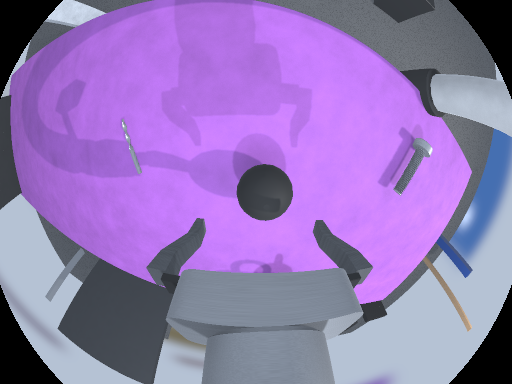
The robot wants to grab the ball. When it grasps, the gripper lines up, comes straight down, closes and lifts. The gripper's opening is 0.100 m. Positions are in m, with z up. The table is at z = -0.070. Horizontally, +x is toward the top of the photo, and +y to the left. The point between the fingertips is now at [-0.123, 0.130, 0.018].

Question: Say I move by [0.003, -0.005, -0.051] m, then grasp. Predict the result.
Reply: It's held firmly, and lifts cleanly.

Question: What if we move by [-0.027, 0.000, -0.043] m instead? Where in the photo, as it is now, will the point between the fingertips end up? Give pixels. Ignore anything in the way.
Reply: [259, 222]

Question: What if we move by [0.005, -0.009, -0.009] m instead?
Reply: [269, 216]

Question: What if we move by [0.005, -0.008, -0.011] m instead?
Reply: [268, 215]

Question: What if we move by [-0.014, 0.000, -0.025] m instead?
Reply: [259, 222]
